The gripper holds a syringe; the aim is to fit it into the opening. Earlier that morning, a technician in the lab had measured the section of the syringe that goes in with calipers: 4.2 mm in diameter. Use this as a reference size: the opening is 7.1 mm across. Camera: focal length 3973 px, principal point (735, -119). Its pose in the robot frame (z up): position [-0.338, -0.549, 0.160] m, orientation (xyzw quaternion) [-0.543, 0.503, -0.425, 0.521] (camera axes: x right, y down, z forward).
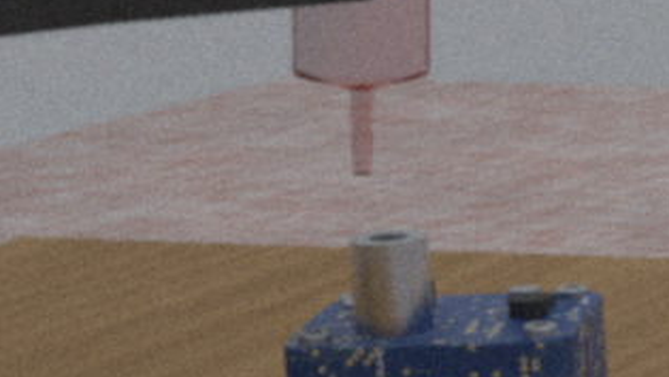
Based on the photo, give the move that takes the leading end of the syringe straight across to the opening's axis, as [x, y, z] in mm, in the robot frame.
[-11.0, -6.4, 0.0]
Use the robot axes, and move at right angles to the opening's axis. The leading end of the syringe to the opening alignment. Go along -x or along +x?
-x
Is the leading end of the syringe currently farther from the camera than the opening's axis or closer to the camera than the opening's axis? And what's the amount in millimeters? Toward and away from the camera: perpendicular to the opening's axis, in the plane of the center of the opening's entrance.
Farther, 12 mm
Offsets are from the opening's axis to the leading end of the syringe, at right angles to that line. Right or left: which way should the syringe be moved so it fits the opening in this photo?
right
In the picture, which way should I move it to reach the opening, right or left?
right
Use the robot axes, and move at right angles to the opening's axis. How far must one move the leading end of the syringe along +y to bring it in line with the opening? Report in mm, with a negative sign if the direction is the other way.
-6
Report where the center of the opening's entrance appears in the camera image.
(388, 237)
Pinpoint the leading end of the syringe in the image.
(362, 173)
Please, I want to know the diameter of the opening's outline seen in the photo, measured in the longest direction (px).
41 px
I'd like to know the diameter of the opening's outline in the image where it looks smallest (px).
7 px
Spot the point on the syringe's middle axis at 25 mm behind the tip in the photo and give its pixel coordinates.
(361, 32)
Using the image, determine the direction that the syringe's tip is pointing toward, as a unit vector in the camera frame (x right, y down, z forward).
[-0.01, 0.99, 0.14]
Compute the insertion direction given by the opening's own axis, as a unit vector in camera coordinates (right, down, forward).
[0.06, 0.99, 0.10]
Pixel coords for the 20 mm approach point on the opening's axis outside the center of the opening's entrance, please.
(380, 122)
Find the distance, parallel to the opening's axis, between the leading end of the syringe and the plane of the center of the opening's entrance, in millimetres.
9 mm
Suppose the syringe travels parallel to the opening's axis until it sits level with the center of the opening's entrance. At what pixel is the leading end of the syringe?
(366, 226)
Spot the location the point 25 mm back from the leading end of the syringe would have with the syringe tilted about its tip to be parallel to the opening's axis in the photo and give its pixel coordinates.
(352, 32)
